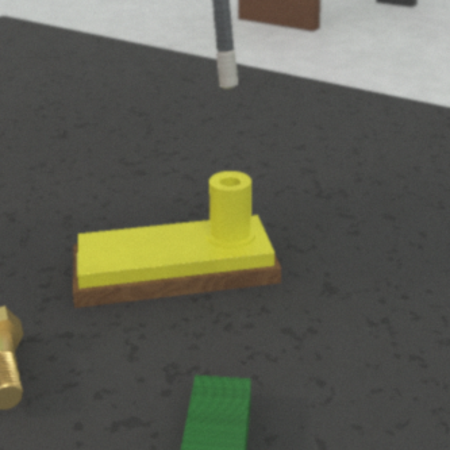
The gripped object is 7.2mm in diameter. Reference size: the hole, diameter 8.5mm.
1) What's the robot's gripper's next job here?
Swing the gripped object's top 5° right and 4° to the near side, pivoting on its leading end. Shift the gripped object 1 mm to the near side. Then guide it straight in.
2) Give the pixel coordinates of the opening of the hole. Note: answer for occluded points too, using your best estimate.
[230, 180]
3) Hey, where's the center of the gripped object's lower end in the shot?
[229, 86]
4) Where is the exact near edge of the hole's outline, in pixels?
[230, 185]
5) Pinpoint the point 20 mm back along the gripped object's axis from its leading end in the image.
[224, 36]
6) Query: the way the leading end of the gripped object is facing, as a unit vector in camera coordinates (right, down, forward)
[0.10, 0.95, 0.29]
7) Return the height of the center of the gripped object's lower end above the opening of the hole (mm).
41
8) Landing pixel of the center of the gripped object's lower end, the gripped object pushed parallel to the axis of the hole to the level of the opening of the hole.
[230, 179]
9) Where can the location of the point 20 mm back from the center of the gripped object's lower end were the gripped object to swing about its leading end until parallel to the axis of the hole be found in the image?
[228, 37]
